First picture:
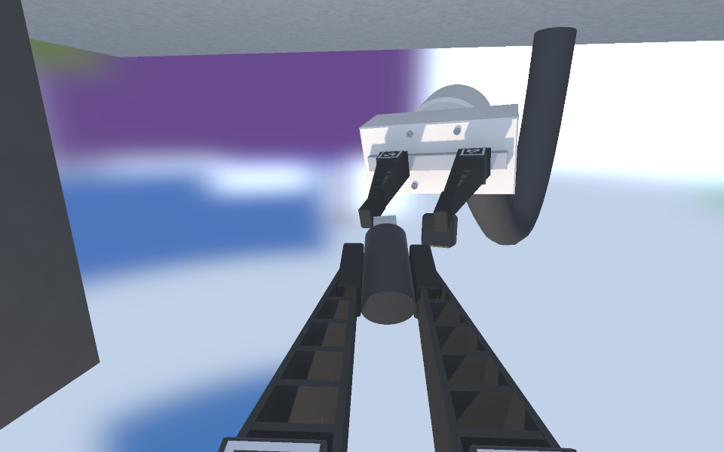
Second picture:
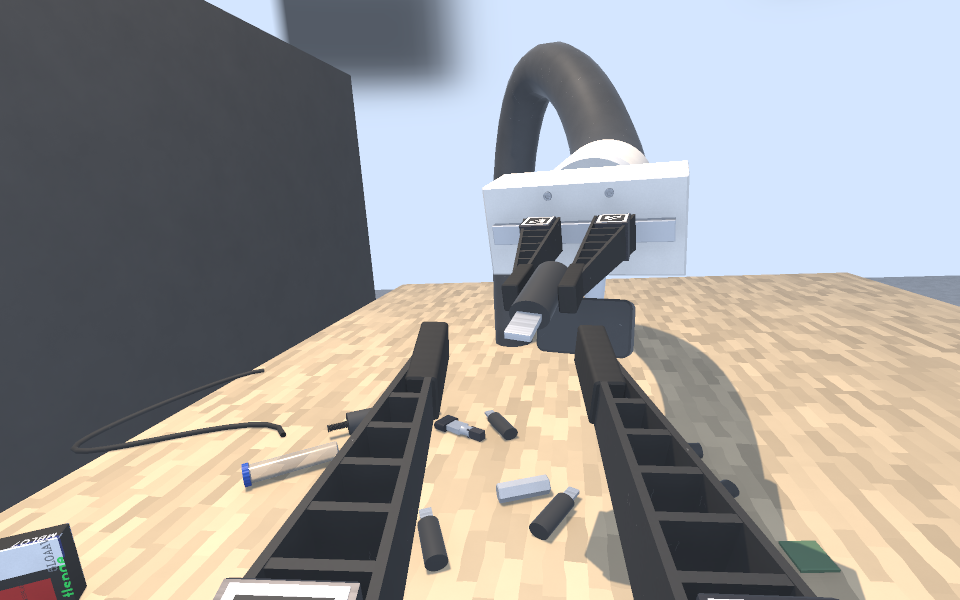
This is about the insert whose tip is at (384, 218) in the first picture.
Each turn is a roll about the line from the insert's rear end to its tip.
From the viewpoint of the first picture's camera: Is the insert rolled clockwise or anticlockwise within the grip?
Anticlockwise

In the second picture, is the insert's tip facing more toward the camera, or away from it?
Toward

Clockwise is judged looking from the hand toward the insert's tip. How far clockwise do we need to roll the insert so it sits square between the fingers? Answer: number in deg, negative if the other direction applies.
6
